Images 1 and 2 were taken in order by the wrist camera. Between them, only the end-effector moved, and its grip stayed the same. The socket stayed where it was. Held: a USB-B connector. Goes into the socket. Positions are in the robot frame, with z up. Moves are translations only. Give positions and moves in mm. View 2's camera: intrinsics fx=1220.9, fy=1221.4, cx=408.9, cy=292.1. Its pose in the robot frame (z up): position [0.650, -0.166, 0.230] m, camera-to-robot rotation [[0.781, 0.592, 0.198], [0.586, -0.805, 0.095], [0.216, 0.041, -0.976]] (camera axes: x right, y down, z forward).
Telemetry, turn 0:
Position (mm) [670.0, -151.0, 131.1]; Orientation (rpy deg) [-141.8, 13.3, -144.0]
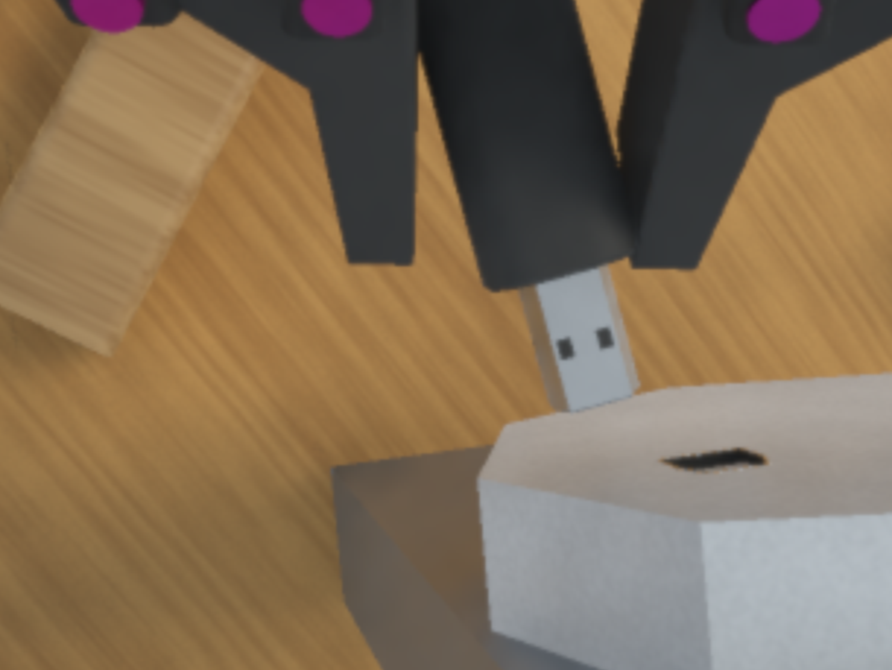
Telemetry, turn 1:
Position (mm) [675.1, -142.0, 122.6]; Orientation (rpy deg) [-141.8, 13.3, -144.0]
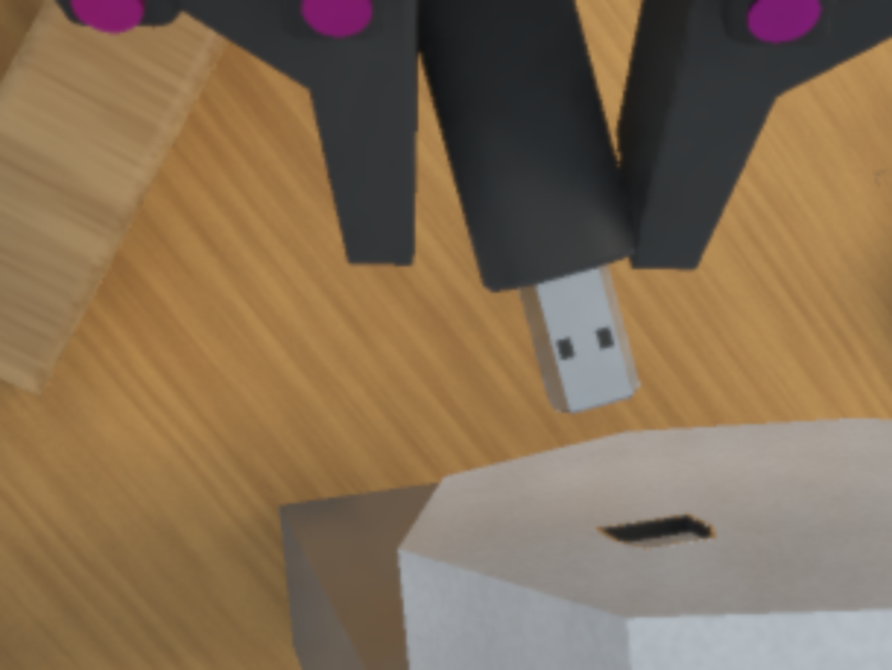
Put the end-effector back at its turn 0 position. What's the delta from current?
[-5.1, -9.0, 8.5]
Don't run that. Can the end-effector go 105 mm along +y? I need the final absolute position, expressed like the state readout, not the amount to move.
[675.1, -37.0, 122.6]
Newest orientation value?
[-141.8, 13.3, -144.0]
